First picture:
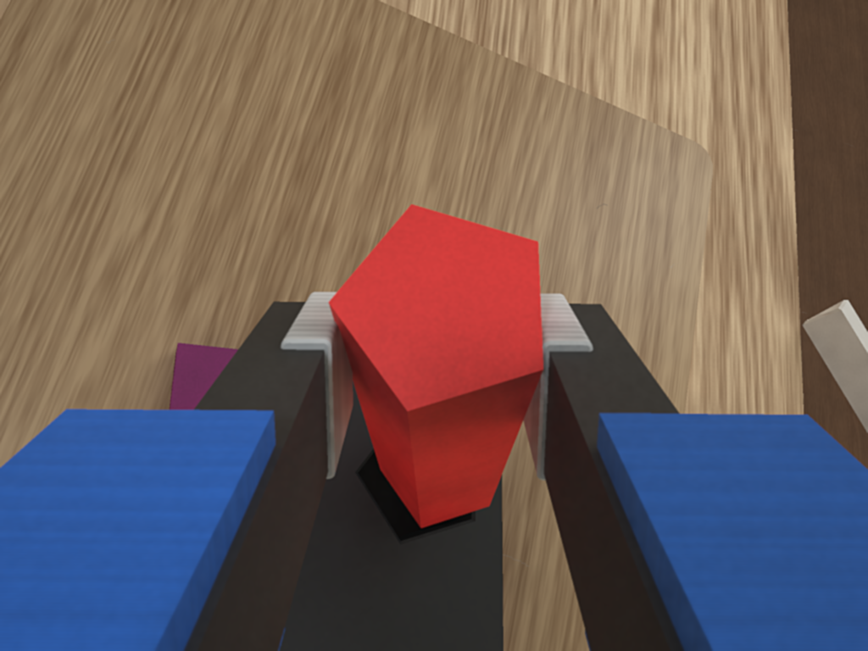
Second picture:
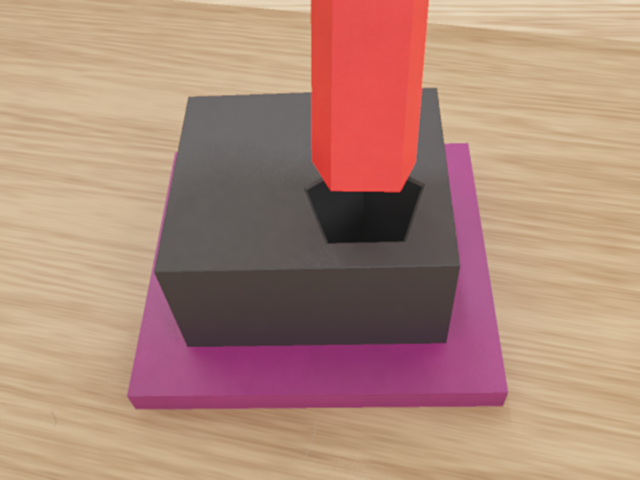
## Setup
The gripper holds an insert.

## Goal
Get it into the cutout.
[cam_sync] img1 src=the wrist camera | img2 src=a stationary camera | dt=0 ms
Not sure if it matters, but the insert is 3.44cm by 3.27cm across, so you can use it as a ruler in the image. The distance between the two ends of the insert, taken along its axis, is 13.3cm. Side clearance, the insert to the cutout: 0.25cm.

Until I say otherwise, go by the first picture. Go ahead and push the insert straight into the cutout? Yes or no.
No. Tilt the insert's back end 10° toward the bottom of the picture and 17° further from the camera, pivoting on its tip. Then guide it straight in.
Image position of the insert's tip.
(440, 470)
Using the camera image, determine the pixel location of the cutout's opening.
(422, 476)
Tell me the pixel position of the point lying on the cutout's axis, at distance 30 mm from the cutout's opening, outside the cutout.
(457, 463)
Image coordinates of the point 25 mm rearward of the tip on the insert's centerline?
(440, 452)
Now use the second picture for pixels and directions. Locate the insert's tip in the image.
(364, 169)
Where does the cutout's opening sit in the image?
(364, 200)
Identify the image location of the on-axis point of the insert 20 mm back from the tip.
(366, 111)
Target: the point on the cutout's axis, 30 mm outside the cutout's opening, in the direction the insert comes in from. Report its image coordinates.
(363, 137)
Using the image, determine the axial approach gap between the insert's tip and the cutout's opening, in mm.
16.0
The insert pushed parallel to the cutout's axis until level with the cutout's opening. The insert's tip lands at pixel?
(364, 201)
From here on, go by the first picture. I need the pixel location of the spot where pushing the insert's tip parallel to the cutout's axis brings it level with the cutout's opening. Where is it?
(423, 476)
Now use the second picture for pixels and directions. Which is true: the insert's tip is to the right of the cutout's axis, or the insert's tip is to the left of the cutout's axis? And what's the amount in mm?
0.0 mm
